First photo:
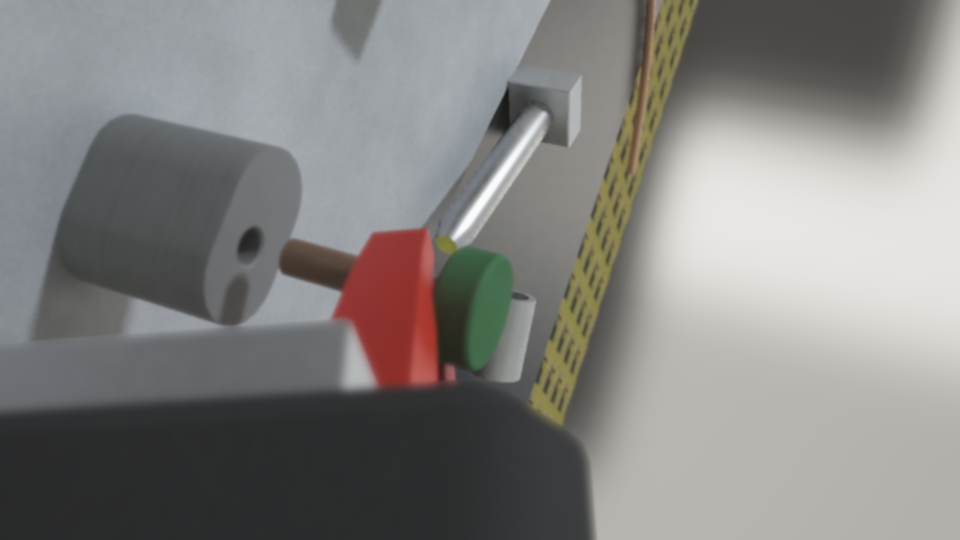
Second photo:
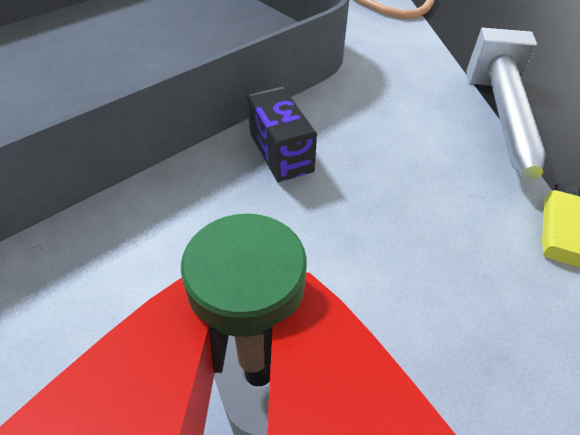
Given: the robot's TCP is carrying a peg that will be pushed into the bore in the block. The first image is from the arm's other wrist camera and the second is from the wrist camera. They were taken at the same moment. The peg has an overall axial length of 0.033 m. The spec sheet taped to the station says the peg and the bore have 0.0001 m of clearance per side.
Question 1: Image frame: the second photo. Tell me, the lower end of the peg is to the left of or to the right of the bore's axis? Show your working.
Tip at [253, 357], bore at [258, 371]
Gap along the axis ≈ 7.5 mm
Pushed straight in, it lands at [255, 372]
Its miss has a component of 3.7 px to the left
Scale that way ≈ 4.89 px/mm
Offset = 3.7 / 4.89 = 0.8 mm
Answer: left

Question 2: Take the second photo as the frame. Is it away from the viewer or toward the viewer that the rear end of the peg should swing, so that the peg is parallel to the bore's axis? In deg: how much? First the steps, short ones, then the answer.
If it were straight, the peg would be seen about 23° from end-on
It's seen about 23° from end-on
Its rear end leans 23 - 23 = 0°
Answer: 0 degrees

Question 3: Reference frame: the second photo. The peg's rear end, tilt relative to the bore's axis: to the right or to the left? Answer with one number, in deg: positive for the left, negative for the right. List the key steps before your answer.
Tip at [253, 357]
30 mm back along its center line: [245, 270]
If it were straight, that would be at [240, 271]
The difference has a component of 5.2 px to the right
At about 7.24 px/mm, that's 5.2 / 7.24 = 0.7 mm
Its rear end leans asin(0.7 / 30) = 1° that way, so its tip points to the left
Answer: -1
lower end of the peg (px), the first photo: [290, 256]
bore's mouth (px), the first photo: [251, 247]
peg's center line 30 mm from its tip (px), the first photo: [472, 308]
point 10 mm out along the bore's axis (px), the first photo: [305, 262]
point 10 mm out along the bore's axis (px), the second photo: [256, 351]
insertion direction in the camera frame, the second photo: [0.00, 0.65, 0.76]
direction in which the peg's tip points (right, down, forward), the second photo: [-0.02, 0.65, 0.76]
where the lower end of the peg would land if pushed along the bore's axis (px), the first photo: [248, 245]

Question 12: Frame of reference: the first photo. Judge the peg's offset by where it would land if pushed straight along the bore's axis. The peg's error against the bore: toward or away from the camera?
Toward

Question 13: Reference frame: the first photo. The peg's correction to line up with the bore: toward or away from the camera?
Away

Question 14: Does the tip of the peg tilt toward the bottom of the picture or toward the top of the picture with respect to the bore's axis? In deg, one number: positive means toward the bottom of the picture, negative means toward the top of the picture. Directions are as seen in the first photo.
0
